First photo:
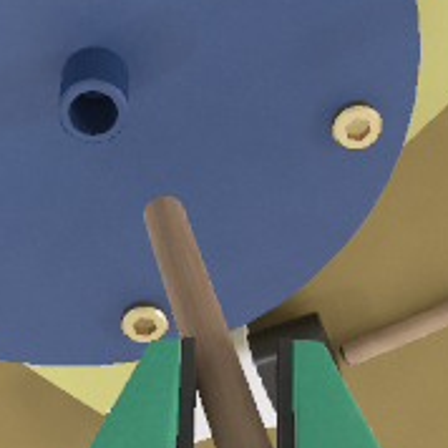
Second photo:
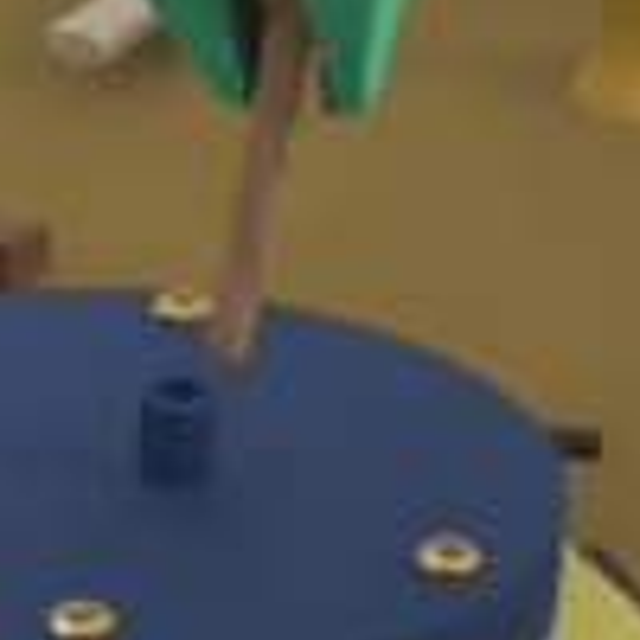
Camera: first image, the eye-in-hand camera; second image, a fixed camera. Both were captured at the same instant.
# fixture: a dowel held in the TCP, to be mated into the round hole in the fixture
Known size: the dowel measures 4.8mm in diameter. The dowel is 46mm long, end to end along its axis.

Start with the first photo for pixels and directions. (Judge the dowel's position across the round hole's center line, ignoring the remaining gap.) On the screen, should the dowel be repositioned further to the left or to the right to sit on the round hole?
It should be repositioned further to the left.
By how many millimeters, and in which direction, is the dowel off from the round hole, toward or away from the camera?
8 mm away from the camera
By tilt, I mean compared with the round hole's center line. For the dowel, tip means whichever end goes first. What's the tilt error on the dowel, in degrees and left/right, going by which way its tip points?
8° left
